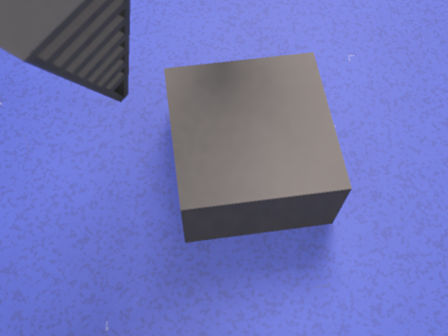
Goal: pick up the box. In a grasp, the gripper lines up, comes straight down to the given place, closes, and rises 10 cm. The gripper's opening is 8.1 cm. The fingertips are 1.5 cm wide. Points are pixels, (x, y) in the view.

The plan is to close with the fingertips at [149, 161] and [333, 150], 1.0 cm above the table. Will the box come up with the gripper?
Yes.
